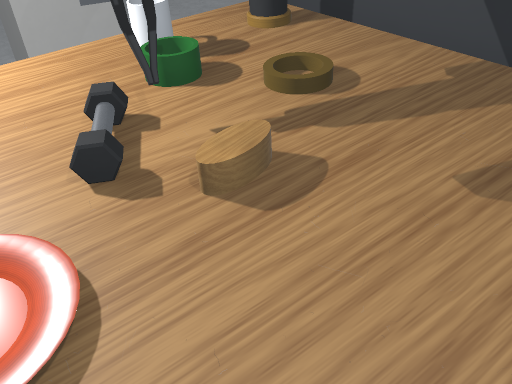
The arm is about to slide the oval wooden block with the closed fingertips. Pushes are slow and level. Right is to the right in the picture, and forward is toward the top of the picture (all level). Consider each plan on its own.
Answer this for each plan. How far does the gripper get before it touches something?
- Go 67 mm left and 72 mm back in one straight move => All the way
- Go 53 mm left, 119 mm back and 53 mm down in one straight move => About 94 mm
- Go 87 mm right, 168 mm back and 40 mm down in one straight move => About 140 mm
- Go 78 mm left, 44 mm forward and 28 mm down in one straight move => About 58 mm
